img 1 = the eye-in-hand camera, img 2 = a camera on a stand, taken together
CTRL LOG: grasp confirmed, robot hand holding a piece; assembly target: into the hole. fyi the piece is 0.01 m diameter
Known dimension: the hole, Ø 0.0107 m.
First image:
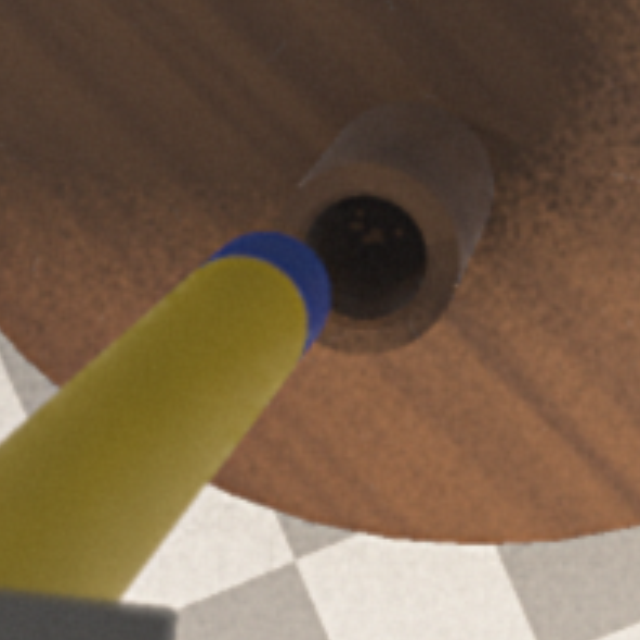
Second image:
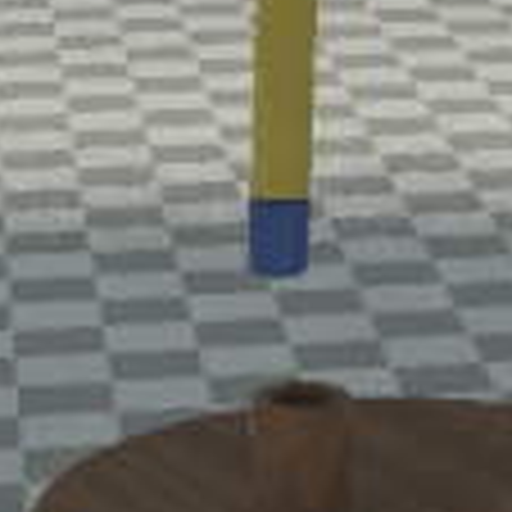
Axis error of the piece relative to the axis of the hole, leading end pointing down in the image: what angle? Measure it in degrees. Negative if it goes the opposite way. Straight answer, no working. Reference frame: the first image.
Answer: 5
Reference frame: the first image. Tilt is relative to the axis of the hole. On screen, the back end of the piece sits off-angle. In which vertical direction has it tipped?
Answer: Up
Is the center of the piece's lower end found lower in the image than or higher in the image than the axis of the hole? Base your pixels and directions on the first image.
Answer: higher
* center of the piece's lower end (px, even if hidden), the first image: (267, 294)
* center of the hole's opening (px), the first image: (363, 259)
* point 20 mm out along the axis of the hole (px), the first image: (325, 322)
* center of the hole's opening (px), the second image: (301, 396)
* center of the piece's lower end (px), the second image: (277, 272)
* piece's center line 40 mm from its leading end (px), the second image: (285, 32)
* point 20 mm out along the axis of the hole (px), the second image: (299, 279)
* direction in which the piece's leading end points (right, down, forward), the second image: [-0.04, 0.99, 0.14]
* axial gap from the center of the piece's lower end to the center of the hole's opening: 20 mm
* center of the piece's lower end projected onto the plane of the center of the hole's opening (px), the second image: (279, 390)
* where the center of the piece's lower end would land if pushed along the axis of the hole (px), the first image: (311, 233)
